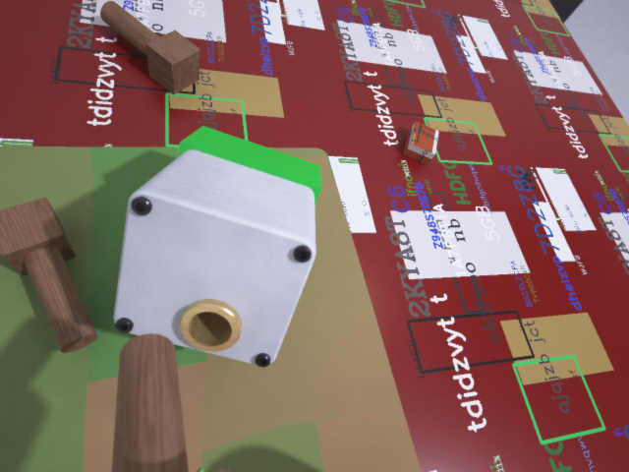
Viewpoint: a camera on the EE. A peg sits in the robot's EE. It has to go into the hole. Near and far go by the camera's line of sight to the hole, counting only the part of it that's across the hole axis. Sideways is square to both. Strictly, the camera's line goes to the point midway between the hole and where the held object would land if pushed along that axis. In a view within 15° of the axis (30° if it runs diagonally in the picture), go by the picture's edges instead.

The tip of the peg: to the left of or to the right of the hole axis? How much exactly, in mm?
Left, 17 mm

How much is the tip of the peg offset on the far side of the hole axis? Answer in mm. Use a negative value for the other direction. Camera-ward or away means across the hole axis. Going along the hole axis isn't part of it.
-3

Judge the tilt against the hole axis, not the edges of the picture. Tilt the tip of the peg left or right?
Right

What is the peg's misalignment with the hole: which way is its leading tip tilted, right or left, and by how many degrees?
Left, 19 degrees

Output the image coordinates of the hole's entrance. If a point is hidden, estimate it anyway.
(210, 329)

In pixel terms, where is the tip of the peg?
(148, 354)

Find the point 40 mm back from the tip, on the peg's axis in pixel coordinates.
(150, 459)

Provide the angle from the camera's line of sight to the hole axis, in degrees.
41°

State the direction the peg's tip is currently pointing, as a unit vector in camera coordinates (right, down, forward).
[-0.36, -0.45, 0.82]

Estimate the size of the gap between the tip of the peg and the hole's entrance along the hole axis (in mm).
26 mm

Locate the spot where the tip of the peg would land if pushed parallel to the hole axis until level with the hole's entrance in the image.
(172, 308)

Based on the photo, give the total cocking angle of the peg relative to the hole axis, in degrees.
21°
